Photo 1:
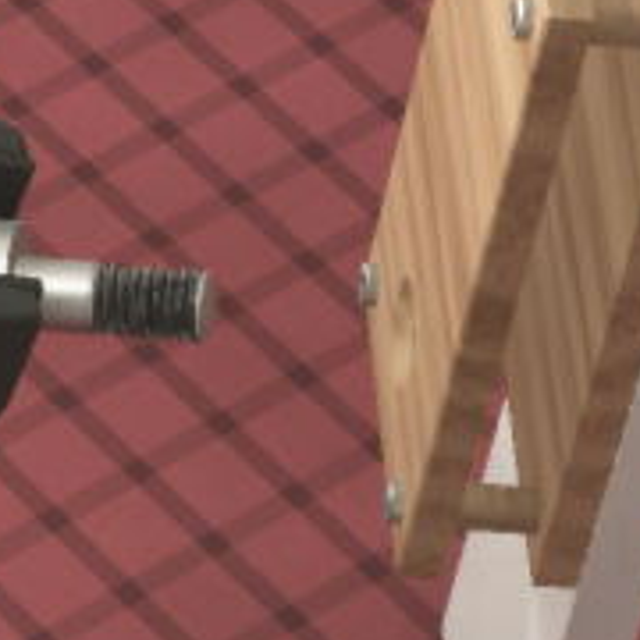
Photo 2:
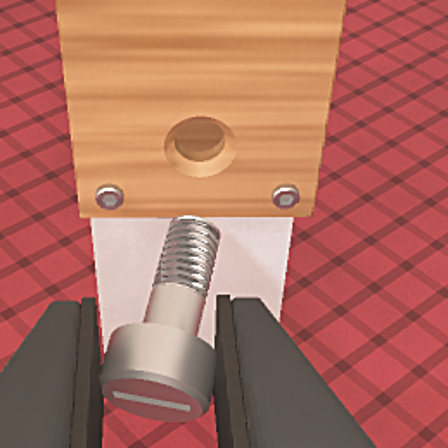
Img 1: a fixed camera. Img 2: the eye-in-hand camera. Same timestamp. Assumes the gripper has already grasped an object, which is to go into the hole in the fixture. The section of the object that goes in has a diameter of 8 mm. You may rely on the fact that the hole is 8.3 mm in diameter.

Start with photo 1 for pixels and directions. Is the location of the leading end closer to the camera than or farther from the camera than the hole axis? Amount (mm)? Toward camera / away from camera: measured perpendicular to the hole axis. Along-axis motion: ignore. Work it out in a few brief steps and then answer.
Photo 1: leading end at (208, 307), hole at (403, 333)
Photo 2: leading end at (195, 229), hole at (200, 147)
Let g be the gap along the axis, d the offset away from photo 1's camera, and s the offset downward in photo 1
s ≈ -1.4 mm
In photo 1 it looks 20.2 mm out along the axis: 0.98 g + 0.18 d = 20.2
In photo 2 it looks -1.5 mm across the axis (right is positive): -0.72 d + 0.69 s = -1.5
Solving: g = 20.5 mm, d = 0.7 mm
So: Farther, 0.7 mm

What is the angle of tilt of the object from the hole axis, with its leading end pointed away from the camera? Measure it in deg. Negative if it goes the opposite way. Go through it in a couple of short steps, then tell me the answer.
If it were straight, the object would be seen about 81° from end-on
It's seen about 101° from end-on
Its rear end leans 101 - 81 = 20° farther from the camera, so its leading end points closer to the camera
So: -20
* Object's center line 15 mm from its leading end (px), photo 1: (67, 296)
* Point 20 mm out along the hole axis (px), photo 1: (212, 321)
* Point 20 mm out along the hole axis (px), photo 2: (205, 229)
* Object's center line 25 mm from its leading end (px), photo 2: (156, 381)
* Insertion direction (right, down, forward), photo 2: [-0.06, -0.76, 0.65]
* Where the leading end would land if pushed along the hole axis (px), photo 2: (190, 146)
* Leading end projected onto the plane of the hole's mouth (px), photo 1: (402, 319)

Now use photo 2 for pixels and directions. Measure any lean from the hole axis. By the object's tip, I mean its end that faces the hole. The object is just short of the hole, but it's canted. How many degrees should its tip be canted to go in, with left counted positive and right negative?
+15°

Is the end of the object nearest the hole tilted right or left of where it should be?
right

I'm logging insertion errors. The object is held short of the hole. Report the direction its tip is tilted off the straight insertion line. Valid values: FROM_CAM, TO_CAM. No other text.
TO_CAM

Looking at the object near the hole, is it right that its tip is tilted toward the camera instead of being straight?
Yes
